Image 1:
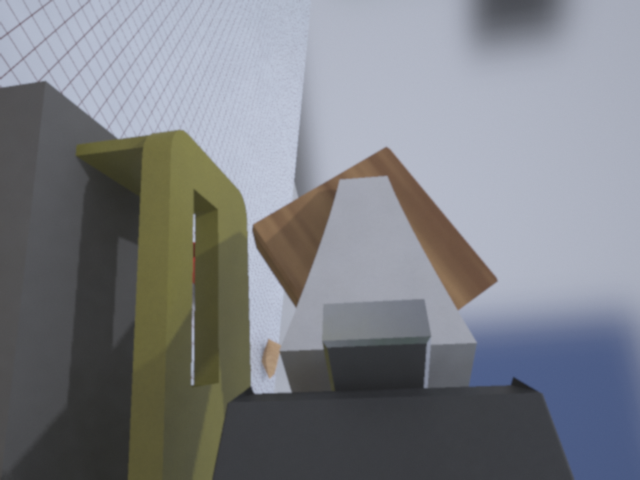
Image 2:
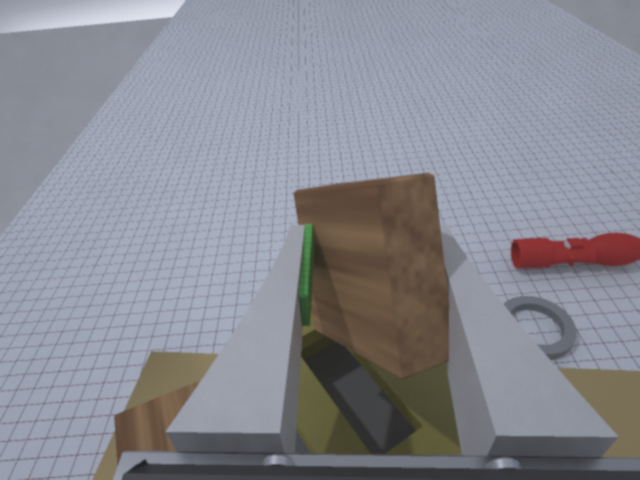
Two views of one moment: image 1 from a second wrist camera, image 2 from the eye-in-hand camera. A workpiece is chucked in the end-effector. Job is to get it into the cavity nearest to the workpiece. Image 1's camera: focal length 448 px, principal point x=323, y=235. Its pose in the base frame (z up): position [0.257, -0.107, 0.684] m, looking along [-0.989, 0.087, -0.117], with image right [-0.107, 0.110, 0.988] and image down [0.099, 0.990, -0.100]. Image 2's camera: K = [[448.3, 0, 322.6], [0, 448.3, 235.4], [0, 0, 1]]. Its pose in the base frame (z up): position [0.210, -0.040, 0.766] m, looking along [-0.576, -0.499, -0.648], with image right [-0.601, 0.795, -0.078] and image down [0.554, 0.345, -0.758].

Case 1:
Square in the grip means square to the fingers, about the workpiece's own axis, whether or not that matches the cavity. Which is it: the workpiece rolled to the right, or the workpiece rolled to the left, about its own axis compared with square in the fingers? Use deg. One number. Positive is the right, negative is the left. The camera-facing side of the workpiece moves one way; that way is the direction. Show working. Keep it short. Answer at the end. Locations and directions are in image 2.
Across its leading end, its midline runs from x=353, y=351 to x=395, y=337
Square in the fingers, that would run from x=350, y=347 to x=400, y=341
So it's rolled about 29° to the right
Answer: +29

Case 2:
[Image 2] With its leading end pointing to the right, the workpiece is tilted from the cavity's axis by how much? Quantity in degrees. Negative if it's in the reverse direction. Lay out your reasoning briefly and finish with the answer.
Leading end at x=375, y=344
30 mm back along its center line: x=360, y=235
If it were straight, that would be at x=374, y=265
The difference has a component of 12.1 px to the left
At about 4.08 px/mm, that's 12.1 / 4.08 = 3.0 mm
Its tail end leans asin(3.0 / 30) = 6° that way, so its leading end points to the right
Answer: +6

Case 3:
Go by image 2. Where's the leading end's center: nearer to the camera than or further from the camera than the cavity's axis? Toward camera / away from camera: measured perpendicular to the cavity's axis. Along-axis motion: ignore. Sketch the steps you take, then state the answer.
Image 2: leading end at x=375, y=344, cavity at x=350, y=380
Image 1: leading end at x=299, y=308, cavity at x=206, y=287
Let g be the gap along the axis, d the offset away from image 2's camera, and s the offset to the right in image 2
s ≈ 7.4 mm
In image 2 it looks 9.1 mm out along the axis: 0.52 g + 0.85 d - 0.04 s = 9.1
In image 1 it looks 22.3 mm out along the axis: 0.93 g + 0.26 d + 0.26 s = 22.3
Solving: g = 22.7 mm, d = -2.8 mm
Answer: Nearer

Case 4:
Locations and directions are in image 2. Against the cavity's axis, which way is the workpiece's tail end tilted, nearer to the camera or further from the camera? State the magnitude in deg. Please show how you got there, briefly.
If it were straight, the workpiece would be seen about 36° from end-on
It's seen about 69° from end-on
Its tail end leans 69 - 36 = 33° further from the camera, so its leading end points nearer to the camera
Answer: Further, 33 degrees

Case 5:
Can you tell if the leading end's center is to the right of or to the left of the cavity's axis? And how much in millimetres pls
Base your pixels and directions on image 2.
Right, 7.4 mm

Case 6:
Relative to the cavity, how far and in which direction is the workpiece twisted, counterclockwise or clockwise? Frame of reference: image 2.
It's twisted 2° clockwise.

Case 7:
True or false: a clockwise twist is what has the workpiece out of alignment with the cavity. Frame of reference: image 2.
True
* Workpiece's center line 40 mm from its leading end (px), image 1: x=421, y=227
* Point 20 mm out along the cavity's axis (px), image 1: x=284, y=280
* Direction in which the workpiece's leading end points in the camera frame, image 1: [-0.82, 0.51, -0.25]
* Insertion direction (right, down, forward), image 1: [-0.99, 0.10, 0.12]
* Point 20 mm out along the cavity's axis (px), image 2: x=348, y=341
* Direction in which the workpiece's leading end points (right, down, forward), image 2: [0.15, 0.98, 0.12]
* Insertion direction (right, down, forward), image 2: [0.08, 0.76, 0.65]
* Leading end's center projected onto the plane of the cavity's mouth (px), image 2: x=375, y=388
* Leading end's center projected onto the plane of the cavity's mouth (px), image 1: x=213, y=315

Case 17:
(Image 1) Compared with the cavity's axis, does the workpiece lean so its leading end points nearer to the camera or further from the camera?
Nearer

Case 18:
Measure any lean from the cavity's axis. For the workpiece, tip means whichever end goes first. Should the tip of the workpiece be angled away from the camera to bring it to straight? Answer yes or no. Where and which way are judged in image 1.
yes
